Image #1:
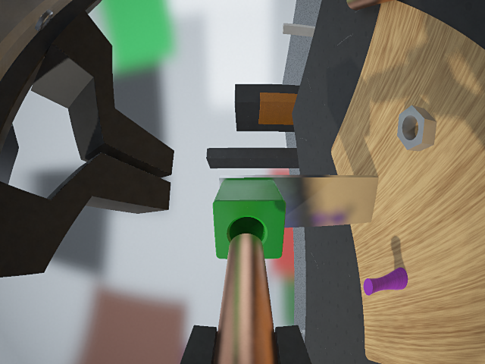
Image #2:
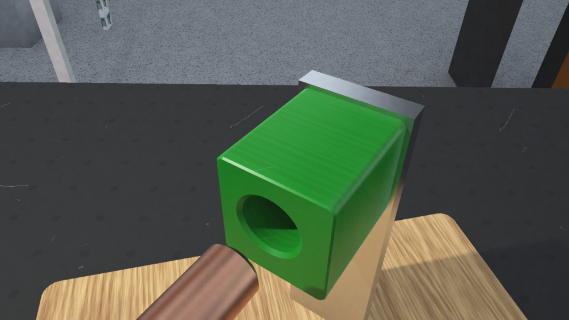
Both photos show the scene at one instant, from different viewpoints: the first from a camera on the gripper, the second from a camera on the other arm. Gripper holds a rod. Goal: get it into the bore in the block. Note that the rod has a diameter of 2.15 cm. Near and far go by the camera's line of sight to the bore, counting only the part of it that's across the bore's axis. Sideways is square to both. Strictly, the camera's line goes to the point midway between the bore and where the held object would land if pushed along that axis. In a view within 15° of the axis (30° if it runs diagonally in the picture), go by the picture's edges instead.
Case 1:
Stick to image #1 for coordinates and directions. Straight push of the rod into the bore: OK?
Yes. It's lined up and straight, so slide it straight in.
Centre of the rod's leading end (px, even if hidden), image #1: x=246, y=246
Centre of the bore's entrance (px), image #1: x=247, y=234
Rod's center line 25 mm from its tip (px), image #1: x=246, y=270
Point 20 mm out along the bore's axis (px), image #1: x=247, y=248
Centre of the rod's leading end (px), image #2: x=236, y=265
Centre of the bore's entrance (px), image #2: x=267, y=227
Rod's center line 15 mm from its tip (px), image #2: x=206, y=297
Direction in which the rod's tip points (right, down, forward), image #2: [0.56, -0.52, 0.65]
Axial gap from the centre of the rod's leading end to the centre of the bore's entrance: 20 mm
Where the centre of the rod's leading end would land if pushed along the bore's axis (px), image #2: x=271, y=228
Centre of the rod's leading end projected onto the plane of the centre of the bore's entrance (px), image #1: x=246, y=232
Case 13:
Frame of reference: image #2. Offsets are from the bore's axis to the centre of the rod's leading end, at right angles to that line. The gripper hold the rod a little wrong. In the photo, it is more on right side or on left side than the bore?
Right side
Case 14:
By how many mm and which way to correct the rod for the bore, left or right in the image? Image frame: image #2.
1 mm left
